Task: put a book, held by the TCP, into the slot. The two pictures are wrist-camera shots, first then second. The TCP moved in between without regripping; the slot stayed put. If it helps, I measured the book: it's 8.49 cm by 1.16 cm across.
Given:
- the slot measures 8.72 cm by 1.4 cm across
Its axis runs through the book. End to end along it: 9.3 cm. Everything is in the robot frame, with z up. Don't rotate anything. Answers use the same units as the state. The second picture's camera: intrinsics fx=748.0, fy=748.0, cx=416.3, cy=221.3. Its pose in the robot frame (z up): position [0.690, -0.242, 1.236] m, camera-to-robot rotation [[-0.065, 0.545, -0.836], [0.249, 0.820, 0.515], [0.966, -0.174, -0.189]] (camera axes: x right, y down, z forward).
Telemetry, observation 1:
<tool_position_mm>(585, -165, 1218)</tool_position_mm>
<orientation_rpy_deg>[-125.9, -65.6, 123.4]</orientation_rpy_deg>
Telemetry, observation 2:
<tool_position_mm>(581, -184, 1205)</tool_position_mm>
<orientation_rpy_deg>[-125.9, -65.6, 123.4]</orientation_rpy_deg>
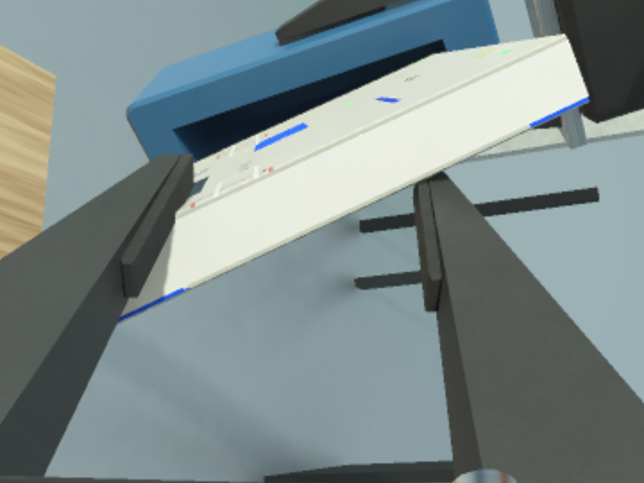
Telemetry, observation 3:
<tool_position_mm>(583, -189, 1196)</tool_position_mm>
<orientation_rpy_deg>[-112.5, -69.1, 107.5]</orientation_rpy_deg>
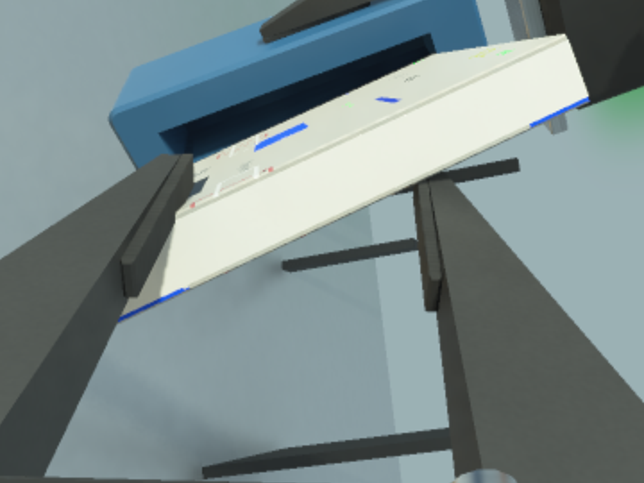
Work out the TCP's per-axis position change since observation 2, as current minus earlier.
(2, -5, -9)

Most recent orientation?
[-112.5, -69.1, 107.5]
